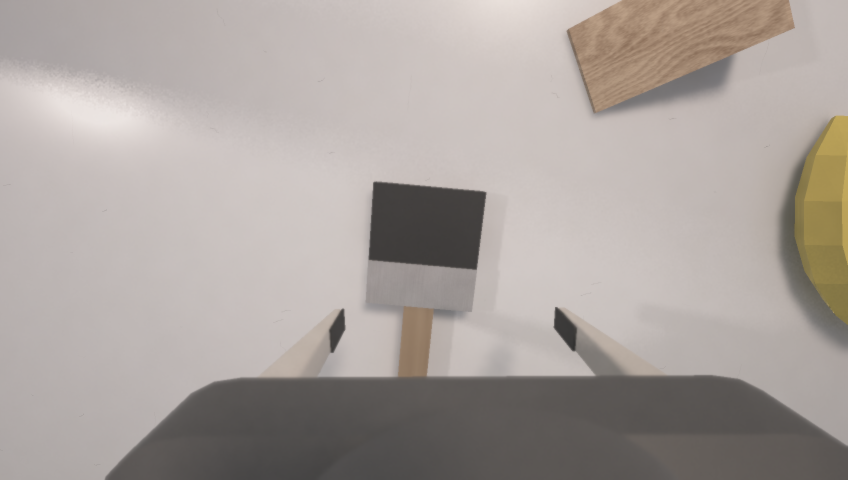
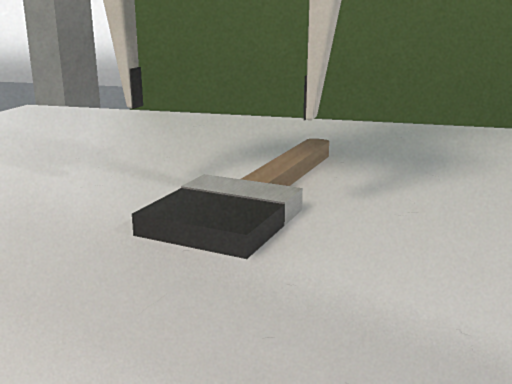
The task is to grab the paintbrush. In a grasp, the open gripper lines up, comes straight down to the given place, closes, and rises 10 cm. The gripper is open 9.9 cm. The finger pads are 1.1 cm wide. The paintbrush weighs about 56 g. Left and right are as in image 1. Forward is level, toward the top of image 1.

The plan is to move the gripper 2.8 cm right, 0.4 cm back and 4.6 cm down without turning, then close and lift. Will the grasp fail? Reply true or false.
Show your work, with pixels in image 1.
Open fingertips: (409, 294) and (573, 293)
Their height above the table: 0.8 cm
Way in: a finger hits the paintbrush at (407, 305).
Answer: true

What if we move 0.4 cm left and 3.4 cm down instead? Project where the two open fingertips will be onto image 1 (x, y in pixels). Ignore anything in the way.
(351, 294) and (525, 292)

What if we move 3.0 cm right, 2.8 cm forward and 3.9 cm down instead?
(411, 244) and (586, 242)

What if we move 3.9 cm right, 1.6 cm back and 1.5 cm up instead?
(426, 368) and (651, 366)

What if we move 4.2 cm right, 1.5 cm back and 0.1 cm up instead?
(432, 348) and (640, 347)

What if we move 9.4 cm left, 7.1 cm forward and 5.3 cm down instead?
(199, 167) and (368, 165)

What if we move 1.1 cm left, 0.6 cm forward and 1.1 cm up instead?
(314, 316) and (539, 314)
